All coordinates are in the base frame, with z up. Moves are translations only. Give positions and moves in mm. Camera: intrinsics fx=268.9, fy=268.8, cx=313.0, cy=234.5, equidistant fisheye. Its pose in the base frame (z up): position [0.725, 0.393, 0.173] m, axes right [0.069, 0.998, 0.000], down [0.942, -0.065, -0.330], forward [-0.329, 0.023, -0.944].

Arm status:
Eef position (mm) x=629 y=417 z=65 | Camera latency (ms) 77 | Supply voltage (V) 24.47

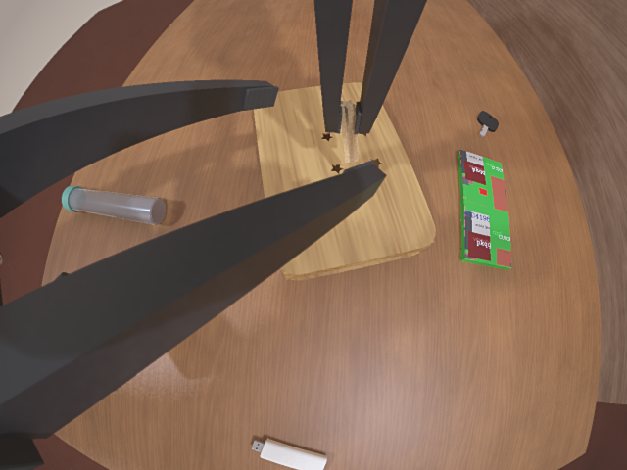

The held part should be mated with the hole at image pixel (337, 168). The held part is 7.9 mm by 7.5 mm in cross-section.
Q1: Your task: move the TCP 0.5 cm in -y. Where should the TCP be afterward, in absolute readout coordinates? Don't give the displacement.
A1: x=629 y=412 z=65
